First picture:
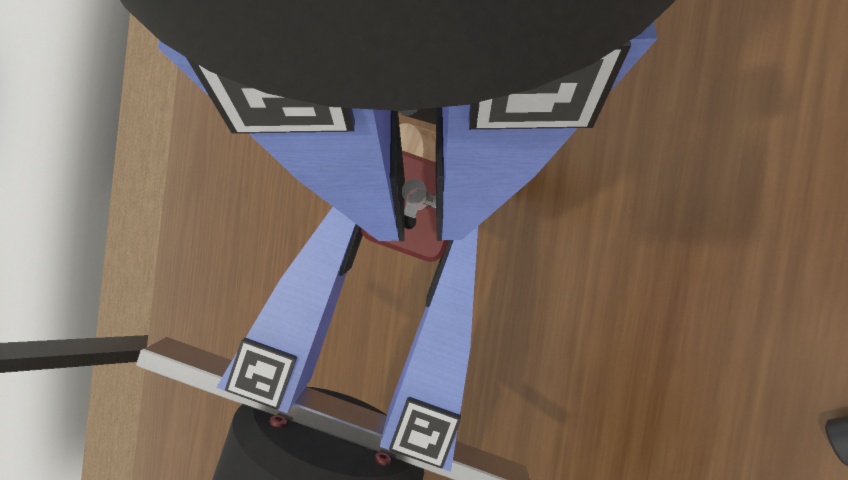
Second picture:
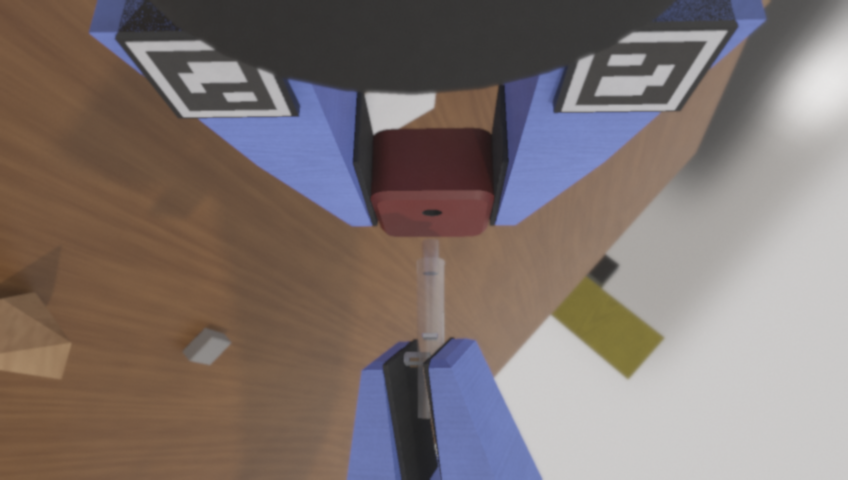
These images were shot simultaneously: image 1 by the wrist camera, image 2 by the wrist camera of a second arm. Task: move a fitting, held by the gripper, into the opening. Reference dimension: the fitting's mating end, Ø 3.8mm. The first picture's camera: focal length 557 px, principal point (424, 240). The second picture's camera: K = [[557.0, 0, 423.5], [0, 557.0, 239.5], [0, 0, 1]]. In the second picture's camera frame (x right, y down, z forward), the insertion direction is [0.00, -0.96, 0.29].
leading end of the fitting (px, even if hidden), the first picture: (417, 200)
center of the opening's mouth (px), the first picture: (408, 221)
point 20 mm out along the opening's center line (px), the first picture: (406, 220)
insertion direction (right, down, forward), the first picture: [0.01, -0.02, 1.00]
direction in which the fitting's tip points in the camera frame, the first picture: [0.01, -0.02, 1.00]
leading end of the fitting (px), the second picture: (430, 241)
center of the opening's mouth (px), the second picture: (432, 212)
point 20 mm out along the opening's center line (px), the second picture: (432, 301)
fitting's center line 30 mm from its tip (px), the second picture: (430, 373)
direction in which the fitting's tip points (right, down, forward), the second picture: [0.00, -0.96, 0.29]
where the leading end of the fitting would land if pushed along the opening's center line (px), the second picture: (430, 222)
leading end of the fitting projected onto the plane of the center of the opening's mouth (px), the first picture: (418, 200)
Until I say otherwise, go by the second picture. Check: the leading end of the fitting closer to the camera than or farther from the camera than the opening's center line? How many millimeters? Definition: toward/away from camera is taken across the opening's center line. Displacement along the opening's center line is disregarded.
farther, 6.8 mm
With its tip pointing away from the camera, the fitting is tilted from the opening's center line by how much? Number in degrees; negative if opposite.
0
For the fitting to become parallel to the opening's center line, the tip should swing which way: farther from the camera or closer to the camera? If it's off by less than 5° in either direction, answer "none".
none
